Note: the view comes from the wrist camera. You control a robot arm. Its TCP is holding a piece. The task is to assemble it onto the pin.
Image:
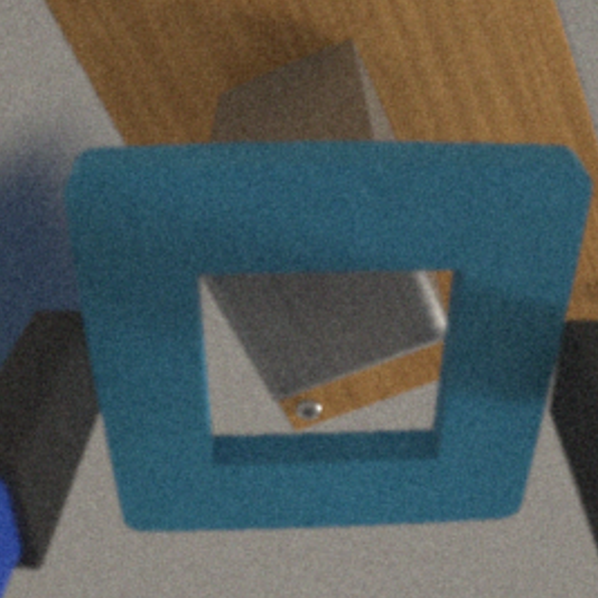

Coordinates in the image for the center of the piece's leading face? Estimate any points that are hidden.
x=325, y=345

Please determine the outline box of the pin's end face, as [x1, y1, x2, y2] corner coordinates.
[207, 201, 434, 396]

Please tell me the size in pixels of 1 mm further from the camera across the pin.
6.9

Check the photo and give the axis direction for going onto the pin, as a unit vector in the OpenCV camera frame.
[-0.07, -0.59, 0.81]

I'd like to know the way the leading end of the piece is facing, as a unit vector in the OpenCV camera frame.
[-0.09, -0.63, 0.77]

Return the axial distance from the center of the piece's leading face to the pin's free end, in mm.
2.5 mm

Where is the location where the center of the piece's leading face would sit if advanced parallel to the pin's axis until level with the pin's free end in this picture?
x=324, y=334

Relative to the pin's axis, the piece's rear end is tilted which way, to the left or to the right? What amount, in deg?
right, 1 degree

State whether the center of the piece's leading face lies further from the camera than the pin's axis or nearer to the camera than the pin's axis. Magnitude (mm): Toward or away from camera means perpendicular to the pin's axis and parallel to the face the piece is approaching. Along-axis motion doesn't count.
further, 4.3 mm

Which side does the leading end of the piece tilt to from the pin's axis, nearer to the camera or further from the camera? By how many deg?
nearer, 4 degrees

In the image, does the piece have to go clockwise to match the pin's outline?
No.

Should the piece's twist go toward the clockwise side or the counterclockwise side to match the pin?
counterclockwise
